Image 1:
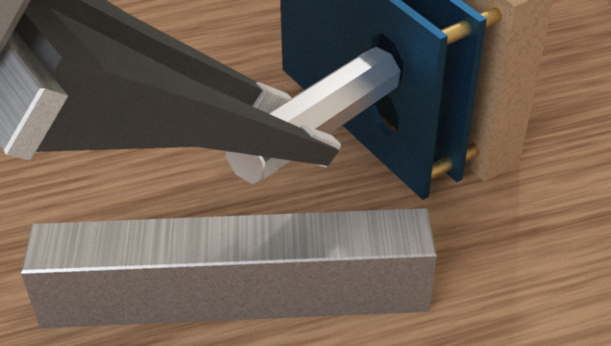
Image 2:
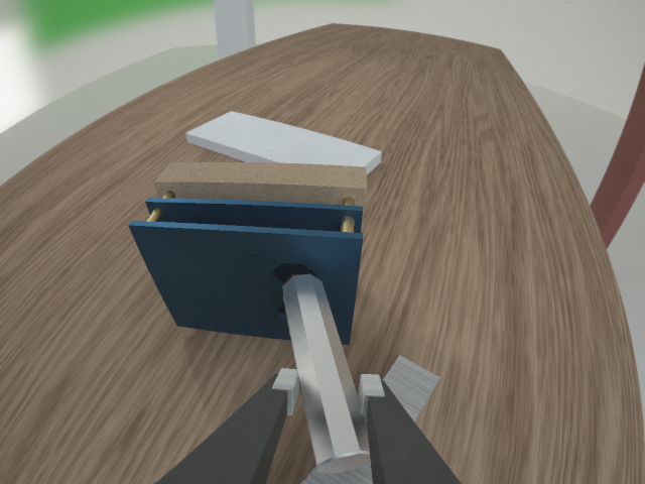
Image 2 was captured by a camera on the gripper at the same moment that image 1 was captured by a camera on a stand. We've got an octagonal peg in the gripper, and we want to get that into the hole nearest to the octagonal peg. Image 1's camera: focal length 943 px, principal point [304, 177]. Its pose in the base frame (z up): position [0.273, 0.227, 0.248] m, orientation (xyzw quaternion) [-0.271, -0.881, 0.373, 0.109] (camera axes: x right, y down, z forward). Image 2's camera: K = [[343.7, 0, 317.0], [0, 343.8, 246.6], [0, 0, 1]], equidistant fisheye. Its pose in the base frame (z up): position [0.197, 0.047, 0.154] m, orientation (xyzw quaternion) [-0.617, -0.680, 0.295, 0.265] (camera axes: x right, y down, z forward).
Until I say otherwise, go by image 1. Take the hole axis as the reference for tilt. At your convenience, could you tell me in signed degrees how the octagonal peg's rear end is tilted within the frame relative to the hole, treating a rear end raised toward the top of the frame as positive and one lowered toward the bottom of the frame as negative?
-7°
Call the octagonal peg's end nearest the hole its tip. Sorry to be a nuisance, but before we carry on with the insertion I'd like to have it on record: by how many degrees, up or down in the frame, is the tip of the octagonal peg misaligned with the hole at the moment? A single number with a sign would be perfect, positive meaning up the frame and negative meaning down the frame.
+7°
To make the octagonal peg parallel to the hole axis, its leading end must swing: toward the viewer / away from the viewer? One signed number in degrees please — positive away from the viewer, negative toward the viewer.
-17
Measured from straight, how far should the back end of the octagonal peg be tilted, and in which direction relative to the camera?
17°, away from the camera
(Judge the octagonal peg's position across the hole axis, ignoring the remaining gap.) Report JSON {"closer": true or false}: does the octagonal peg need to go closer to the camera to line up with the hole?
{"closer": false}
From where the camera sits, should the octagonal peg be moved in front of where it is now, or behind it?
behind
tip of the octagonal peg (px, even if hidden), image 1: [381, 69]
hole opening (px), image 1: [386, 58]
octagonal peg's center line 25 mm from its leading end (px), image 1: [336, 99]
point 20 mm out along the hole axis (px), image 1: [338, 80]
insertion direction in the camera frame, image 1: [0.83, -0.40, 0.39]
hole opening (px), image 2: [294, 278]
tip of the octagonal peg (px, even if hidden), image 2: [302, 288]
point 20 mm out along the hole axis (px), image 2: [286, 320]
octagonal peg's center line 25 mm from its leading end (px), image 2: [314, 339]
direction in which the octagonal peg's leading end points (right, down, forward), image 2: [-0.19, -0.58, 0.79]
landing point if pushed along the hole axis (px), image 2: [303, 278]
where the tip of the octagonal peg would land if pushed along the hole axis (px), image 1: [393, 63]
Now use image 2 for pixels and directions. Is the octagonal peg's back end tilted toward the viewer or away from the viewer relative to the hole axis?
toward
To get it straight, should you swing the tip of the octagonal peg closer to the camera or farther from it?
closer
